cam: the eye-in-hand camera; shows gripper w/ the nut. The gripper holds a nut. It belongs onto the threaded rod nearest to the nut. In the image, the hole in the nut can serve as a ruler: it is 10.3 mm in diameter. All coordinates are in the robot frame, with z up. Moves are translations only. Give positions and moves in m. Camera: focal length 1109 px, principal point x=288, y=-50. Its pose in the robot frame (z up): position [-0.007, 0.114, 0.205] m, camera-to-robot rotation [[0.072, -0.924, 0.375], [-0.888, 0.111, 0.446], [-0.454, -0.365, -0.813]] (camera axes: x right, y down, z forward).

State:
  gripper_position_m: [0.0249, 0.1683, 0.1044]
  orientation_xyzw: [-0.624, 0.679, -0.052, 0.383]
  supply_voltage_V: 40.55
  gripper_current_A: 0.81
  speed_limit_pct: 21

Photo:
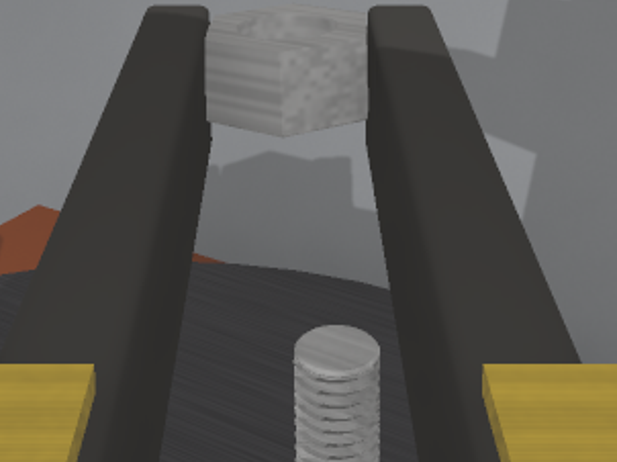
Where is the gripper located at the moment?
[0.0249, 0.1683, 0.1044]
